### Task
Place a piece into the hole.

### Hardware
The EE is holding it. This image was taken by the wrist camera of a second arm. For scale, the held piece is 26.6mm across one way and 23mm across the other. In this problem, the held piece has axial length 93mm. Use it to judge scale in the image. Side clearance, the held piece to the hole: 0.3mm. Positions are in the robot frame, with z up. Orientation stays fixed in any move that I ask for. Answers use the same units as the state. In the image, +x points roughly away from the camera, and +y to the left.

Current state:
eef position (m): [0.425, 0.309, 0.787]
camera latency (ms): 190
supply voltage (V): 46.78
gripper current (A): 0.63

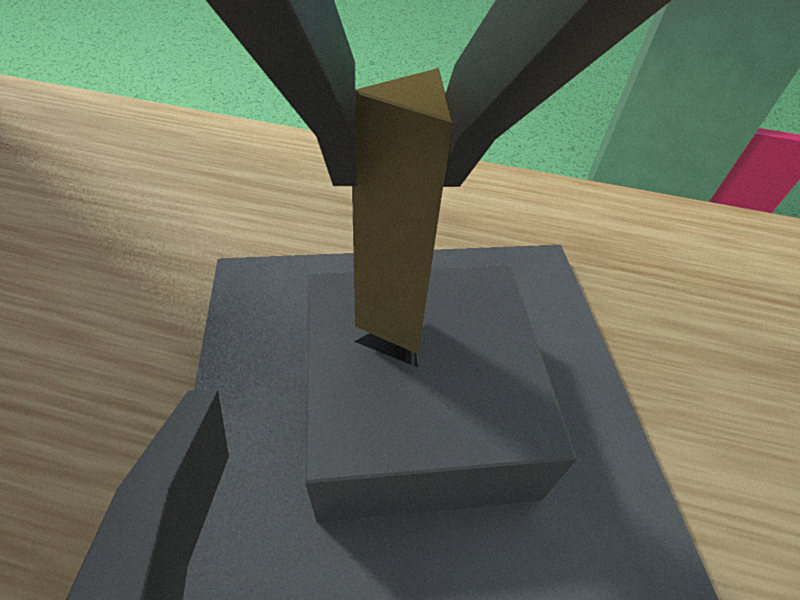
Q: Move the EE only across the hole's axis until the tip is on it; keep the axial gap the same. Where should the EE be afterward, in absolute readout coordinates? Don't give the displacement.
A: [0.425, 0.309, 0.787]
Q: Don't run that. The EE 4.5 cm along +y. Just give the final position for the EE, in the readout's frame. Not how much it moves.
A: [0.425, 0.354, 0.787]
